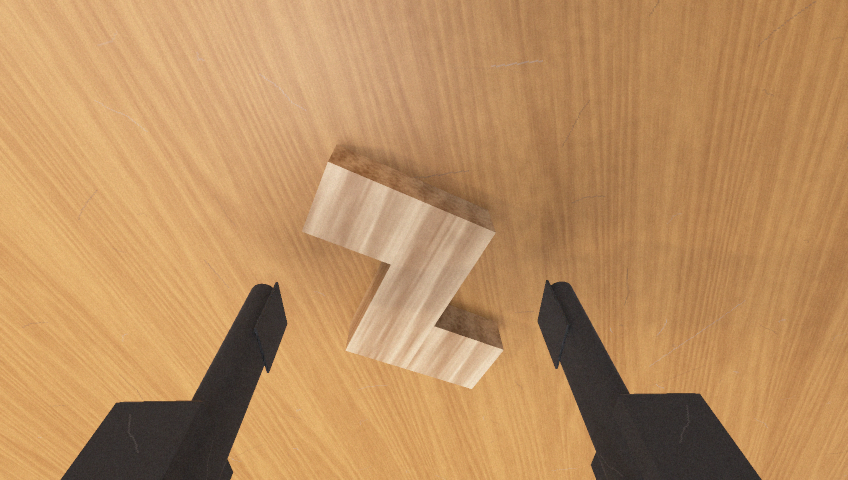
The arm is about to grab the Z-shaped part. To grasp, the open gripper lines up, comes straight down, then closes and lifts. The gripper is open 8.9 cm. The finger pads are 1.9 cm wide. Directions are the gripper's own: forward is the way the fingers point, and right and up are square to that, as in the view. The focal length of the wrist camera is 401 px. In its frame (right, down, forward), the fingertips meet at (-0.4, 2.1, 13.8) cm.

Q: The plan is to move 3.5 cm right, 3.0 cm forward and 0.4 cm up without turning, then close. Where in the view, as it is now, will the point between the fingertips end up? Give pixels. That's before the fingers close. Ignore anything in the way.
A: (500, 244)

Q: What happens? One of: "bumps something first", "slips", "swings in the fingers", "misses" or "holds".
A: bumps something first
